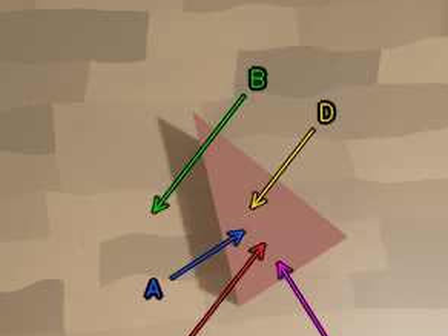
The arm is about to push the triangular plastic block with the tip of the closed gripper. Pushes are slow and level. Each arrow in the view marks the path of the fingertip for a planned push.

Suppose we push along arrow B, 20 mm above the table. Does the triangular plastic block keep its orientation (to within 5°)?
No.

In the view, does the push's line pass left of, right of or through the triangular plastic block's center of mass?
Left of it

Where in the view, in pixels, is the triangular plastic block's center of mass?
[258, 225]

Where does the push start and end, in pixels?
From [243, 95] to [154, 211]
